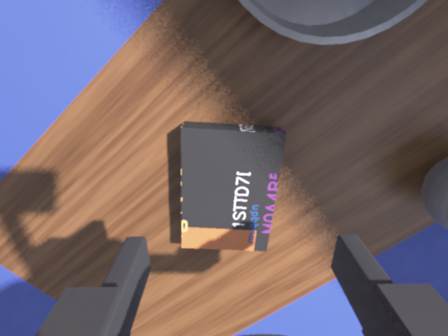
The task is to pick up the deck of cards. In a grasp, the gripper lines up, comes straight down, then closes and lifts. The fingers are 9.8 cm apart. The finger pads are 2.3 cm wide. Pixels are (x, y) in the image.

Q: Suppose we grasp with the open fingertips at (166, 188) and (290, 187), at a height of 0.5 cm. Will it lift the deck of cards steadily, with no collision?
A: Yes.
